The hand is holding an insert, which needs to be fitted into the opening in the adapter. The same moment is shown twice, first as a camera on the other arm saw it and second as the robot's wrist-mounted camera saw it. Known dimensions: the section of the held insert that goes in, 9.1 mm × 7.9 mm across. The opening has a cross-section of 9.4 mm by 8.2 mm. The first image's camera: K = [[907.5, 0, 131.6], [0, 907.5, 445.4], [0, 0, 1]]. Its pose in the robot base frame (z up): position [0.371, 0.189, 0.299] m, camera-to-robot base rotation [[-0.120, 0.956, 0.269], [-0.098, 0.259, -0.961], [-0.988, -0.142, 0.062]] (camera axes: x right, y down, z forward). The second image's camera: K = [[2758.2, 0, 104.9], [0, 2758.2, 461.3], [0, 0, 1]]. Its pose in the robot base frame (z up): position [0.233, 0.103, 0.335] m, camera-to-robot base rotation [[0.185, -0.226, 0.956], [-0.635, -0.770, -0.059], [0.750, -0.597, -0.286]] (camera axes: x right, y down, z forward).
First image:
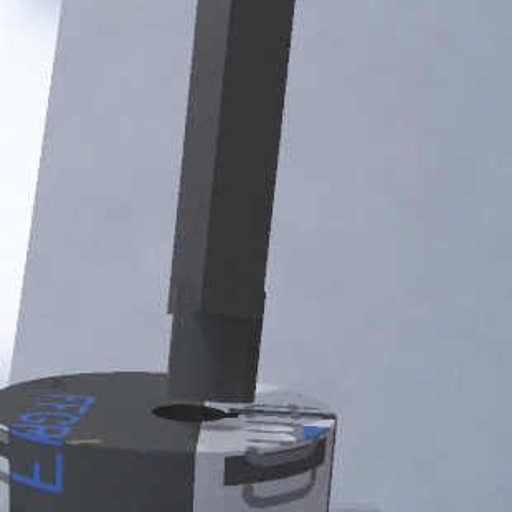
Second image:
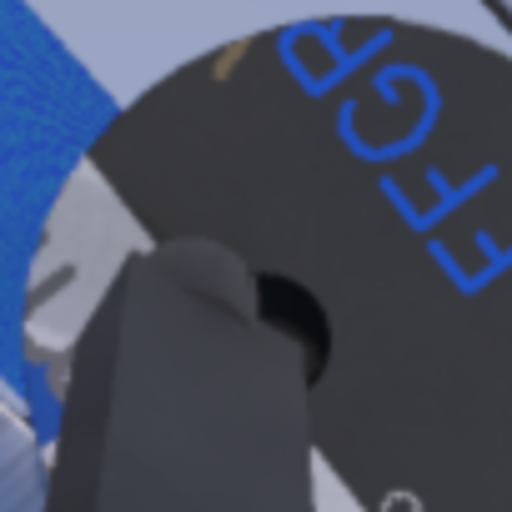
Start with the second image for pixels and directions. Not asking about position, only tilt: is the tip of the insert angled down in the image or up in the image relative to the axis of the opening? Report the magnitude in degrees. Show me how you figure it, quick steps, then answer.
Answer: Tip at [190, 301]
30 mm back along its center line: [181, 471]
If it were straight, that would be at [136, 372]
The difference has a component of 99.3 px down in the image
At about 20.59 px/mm, that's 99.3 / 20.59 = 4.8 mm
Its tail end leans asin(4.8 / 30) = 9° that way, so its tip points up in the image
Final answer: up, 9°
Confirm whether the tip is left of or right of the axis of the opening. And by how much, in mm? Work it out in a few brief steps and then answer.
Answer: Tip at [190, 301], opening at [262, 340]
Gap along the axis ≈ 2.5 mm
Pushed straight in, it lands at [194, 296]
Its miss has a component of 68.4 px left
Scale that way ≈ 16.84 px/mm
Offset = 68.4 / 16.84 = 4.1 mm
Final answer: left, 4.1 mm
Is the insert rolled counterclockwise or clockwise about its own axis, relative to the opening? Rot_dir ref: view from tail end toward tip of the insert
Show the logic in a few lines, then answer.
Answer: Across its tip, its midline runs from [133, 268] to [247, 333]
Matched to the opening, that would run from [148, 250] to [232, 350]
So it's rolled about 21° counterclockwise
Final answer: counterclockwise
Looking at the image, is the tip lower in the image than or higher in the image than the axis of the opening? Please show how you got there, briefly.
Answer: Tip at [190, 301], opening at [262, 340]
Gap along the axis ≈ 2.5 mm
Pushed straight in, it lands at [194, 296]
Its miss has a component of 43.3 px up in the image
Scale that way ≈ 16.76 px/mm
Offset = 43.3 / 16.76 = 2.6 mm
Final answer: higher
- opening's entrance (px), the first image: [189, 412]
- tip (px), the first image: [203, 399]
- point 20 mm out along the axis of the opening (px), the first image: [198, 222]
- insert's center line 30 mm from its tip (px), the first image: [234, 97]
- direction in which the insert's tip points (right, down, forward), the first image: [-0.09, 0.99, 0.10]
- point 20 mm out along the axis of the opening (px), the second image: [238, 389]
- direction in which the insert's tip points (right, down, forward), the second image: [0.04, -0.33, 0.94]
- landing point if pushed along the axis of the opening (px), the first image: [201, 423]
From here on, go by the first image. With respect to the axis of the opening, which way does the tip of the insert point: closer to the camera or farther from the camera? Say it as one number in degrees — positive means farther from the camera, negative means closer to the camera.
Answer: -10
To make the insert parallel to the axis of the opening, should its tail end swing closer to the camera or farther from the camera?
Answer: closer
